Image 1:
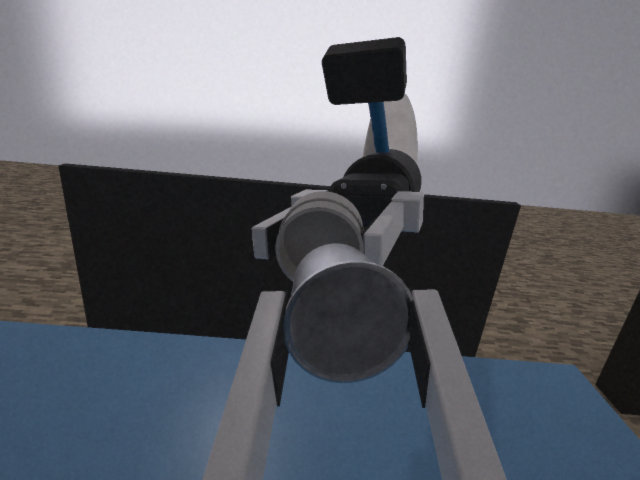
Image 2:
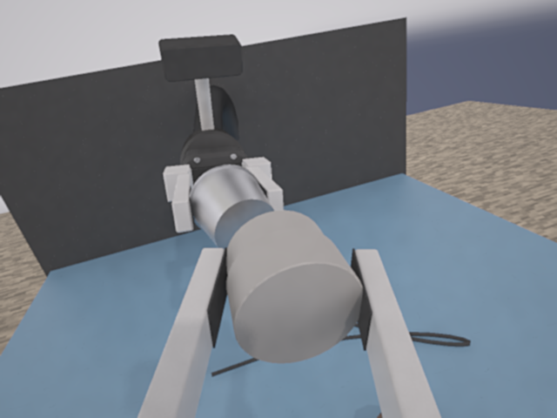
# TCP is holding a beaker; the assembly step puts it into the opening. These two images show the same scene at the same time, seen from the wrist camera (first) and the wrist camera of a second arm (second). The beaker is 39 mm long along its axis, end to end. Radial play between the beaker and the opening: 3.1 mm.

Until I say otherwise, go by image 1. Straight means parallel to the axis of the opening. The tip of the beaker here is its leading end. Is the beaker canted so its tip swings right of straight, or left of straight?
Left
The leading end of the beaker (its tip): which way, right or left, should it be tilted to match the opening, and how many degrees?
Right, 11°
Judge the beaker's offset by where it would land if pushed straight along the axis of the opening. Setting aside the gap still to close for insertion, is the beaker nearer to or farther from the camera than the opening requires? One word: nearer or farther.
farther
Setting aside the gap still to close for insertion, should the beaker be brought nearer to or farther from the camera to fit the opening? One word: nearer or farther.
nearer
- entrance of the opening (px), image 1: [319, 250]
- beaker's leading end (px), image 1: [334, 281]
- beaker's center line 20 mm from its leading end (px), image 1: [341, 301]
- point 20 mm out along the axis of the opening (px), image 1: [316, 263]
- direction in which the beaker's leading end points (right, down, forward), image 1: [-0.12, -0.30, 0.95]
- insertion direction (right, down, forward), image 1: [0.06, -0.29, 0.95]
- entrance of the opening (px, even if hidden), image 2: [276, 254]
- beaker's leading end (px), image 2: [247, 229]
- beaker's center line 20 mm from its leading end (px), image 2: [236, 213]
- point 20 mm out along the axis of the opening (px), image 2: [267, 232]
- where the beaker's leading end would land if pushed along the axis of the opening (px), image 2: [258, 265]
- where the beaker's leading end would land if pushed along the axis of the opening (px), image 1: [335, 258]
